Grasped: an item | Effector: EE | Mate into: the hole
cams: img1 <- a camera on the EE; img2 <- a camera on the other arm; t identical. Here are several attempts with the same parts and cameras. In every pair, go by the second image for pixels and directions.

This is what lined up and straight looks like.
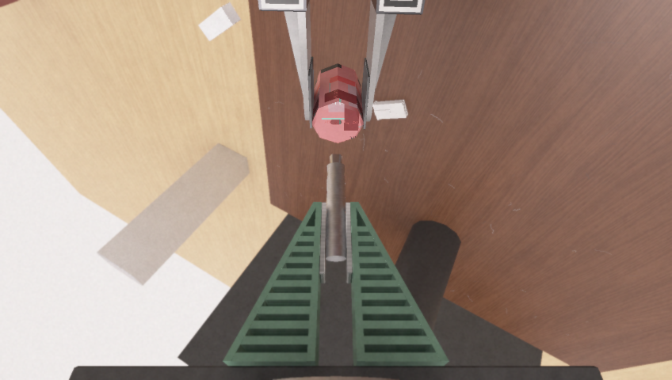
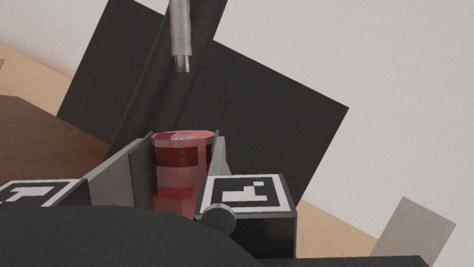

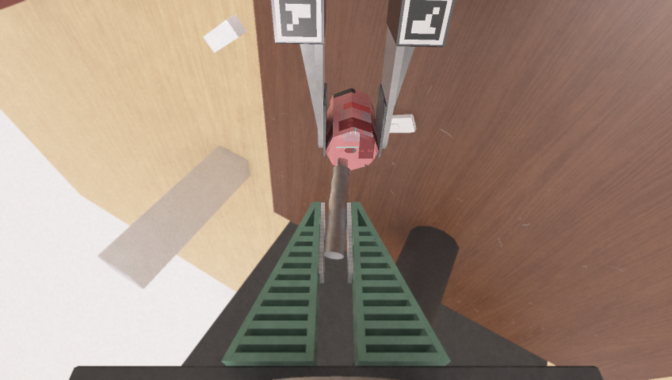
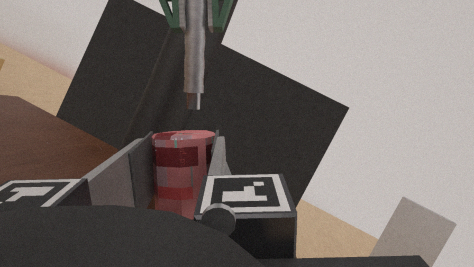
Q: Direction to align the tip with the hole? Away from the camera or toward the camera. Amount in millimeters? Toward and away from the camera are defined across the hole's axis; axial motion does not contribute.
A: away, 3.3 mm
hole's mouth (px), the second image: (185, 133)
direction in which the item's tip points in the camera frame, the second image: [-0.05, 0.98, 0.19]

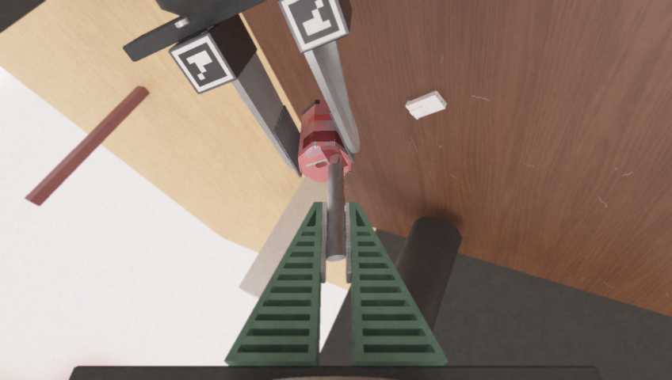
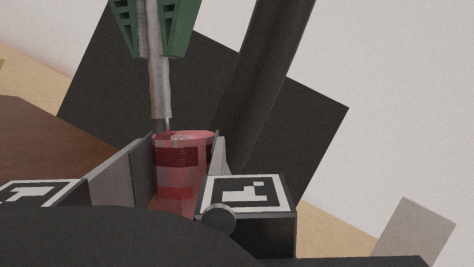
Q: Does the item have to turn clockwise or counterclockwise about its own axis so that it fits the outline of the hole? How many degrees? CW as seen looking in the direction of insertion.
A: 0°
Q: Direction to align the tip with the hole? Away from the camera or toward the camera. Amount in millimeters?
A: away, 0.7 mm
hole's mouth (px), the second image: (185, 133)
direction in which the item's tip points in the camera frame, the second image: [0.04, 0.99, 0.11]

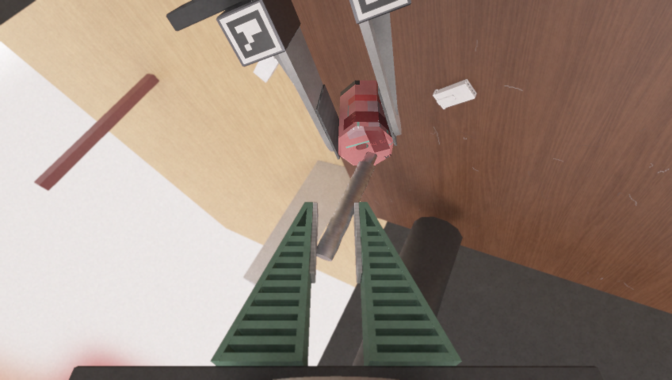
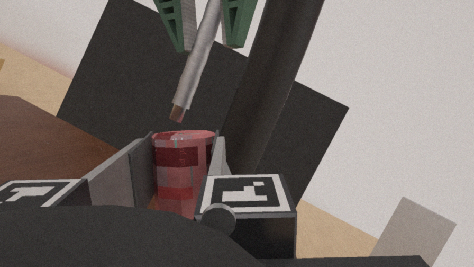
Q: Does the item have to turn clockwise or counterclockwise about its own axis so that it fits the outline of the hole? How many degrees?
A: counterclockwise, 17°
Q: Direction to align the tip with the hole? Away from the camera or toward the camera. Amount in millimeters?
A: toward, 1.7 mm
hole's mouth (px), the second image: (185, 133)
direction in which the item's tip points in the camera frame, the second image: [-0.36, 0.92, 0.13]

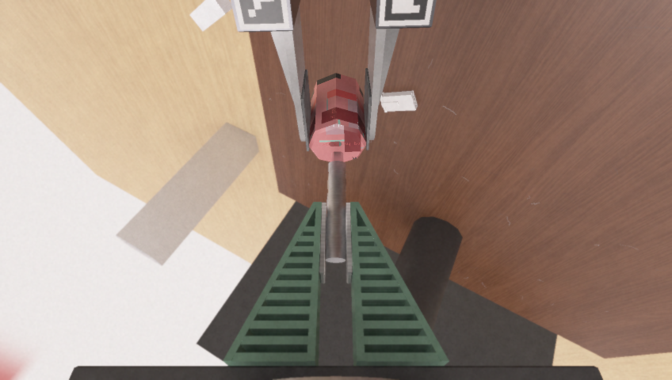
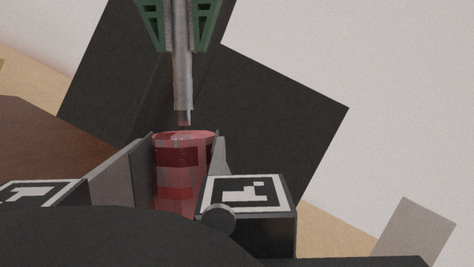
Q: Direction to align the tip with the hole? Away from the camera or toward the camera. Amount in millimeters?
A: toward, 2.9 mm
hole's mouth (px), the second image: (185, 133)
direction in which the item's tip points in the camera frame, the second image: [0.01, 0.99, 0.14]
